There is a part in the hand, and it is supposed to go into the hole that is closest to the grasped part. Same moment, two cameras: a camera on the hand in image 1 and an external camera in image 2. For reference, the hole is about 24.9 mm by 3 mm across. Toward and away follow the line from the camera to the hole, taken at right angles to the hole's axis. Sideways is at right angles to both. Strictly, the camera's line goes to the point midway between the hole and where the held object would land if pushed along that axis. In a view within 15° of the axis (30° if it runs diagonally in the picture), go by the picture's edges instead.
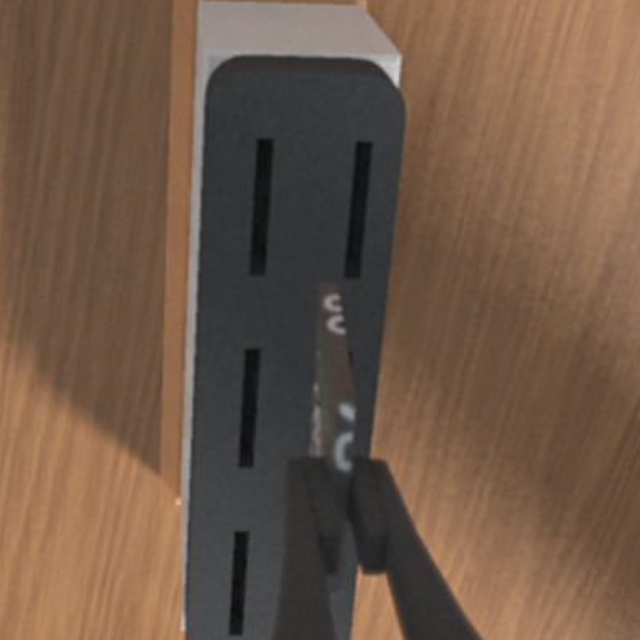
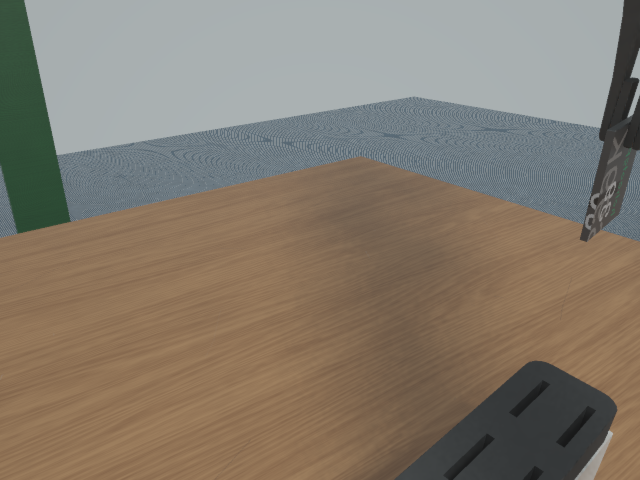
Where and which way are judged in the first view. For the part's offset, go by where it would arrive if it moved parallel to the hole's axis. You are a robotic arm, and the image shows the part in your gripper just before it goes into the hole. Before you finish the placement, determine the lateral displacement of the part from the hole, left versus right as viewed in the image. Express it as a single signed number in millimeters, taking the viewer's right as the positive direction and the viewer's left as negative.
+3.8 mm
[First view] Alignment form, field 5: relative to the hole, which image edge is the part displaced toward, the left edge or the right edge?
Right edge
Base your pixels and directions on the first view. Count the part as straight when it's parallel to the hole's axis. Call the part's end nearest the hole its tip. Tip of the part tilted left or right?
Right
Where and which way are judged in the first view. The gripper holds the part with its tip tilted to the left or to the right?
The tip is tilted to the right.
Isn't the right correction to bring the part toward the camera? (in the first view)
Yes
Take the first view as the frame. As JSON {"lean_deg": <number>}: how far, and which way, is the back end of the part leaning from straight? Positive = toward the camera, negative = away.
{"lean_deg": -2}
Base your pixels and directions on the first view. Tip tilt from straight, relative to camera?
2° toward the camera.
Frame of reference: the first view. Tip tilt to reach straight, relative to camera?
2° away from the camera.
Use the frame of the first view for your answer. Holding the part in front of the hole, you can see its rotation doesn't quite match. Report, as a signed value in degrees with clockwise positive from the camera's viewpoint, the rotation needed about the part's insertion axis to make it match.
+2 degrees
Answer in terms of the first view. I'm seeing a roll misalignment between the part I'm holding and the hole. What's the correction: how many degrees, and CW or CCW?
2° CW
